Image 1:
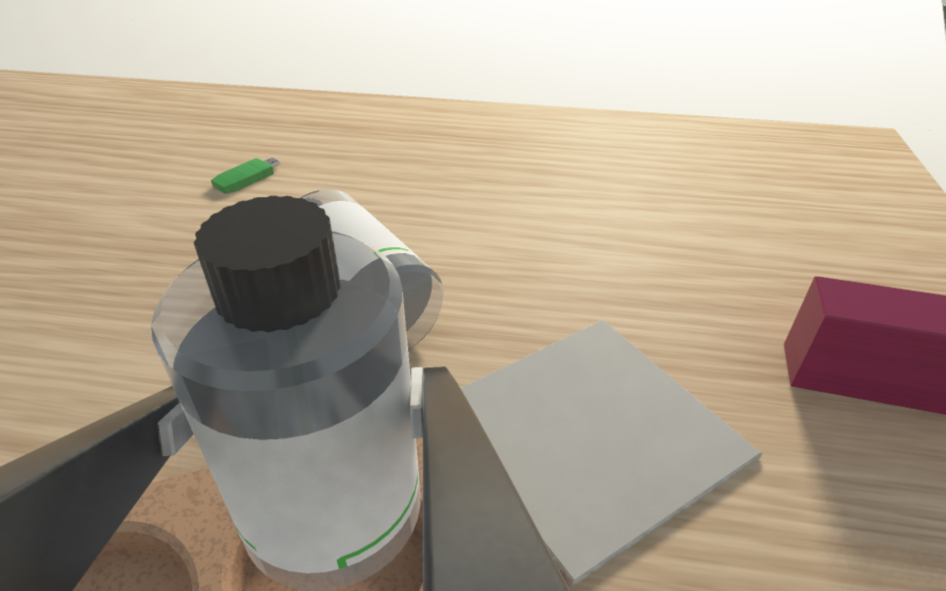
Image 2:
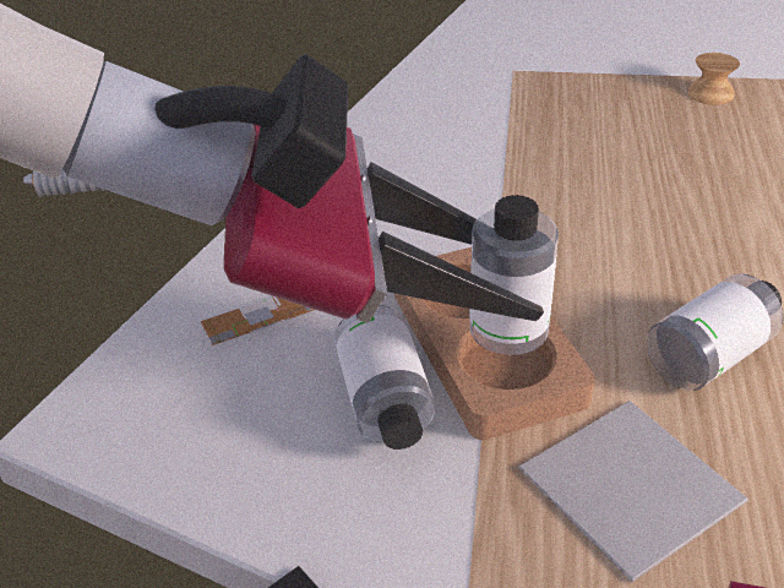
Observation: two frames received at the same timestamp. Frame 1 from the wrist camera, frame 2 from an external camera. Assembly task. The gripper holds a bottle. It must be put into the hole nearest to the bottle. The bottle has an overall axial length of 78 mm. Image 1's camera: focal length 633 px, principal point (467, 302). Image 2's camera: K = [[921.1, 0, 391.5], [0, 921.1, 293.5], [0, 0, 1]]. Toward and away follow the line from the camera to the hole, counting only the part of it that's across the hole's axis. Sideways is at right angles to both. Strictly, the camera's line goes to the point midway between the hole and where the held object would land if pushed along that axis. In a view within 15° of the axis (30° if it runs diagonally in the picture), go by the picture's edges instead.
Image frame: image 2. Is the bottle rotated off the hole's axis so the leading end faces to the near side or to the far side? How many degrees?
0 degrees
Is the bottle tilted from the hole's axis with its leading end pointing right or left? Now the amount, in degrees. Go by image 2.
0 degrees
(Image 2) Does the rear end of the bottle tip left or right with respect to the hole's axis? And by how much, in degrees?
0 degrees
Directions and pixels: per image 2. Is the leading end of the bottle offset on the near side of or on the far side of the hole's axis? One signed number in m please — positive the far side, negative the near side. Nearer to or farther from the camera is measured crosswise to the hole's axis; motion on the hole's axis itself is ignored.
-0.0034
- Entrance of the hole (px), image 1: (330, 551)
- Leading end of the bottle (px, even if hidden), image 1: (333, 508)
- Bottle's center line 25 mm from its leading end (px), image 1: (316, 442)
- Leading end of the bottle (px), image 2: (508, 330)
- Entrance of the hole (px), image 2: (506, 353)
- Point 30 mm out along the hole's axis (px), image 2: (509, 311)
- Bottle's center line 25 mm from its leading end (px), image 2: (511, 293)
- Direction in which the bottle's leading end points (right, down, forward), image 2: [0.03, 0.76, 0.65]
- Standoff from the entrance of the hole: 0.0201 m
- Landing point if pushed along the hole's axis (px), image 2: (507, 357)
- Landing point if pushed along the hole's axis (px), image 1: (344, 551)
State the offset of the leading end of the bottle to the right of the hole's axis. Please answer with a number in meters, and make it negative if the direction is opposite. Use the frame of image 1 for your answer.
0.0032
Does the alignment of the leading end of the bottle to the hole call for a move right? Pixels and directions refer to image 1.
No
